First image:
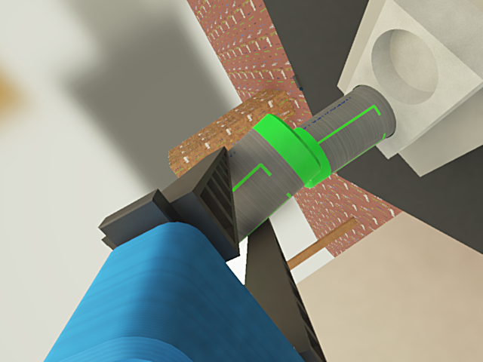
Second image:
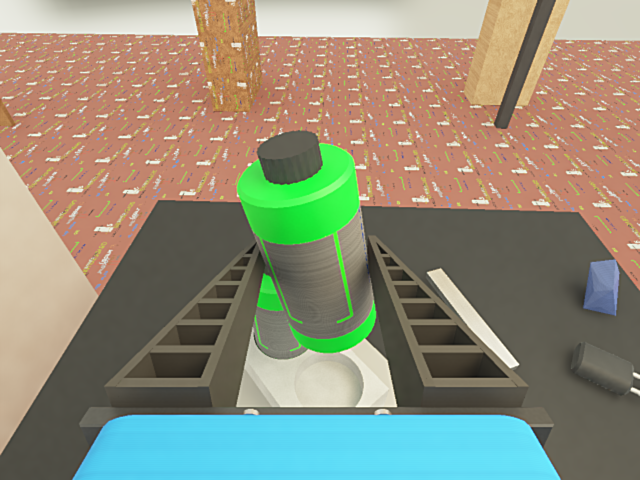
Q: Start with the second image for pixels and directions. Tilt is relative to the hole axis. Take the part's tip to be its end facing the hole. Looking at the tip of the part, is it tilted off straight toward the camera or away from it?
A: Toward
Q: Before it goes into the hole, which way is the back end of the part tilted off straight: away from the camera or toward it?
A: The back end is tilted 3° away from the camera.
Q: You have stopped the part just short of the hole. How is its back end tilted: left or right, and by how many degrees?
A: Left, 11°
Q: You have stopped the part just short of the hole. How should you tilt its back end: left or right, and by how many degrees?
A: Right, 11°
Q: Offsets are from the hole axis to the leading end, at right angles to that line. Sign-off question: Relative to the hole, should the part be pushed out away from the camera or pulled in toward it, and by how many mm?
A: Out away from the camera, 2.5 mm
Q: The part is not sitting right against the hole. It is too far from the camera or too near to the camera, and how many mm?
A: Too near to the camera, by 2.5 mm.
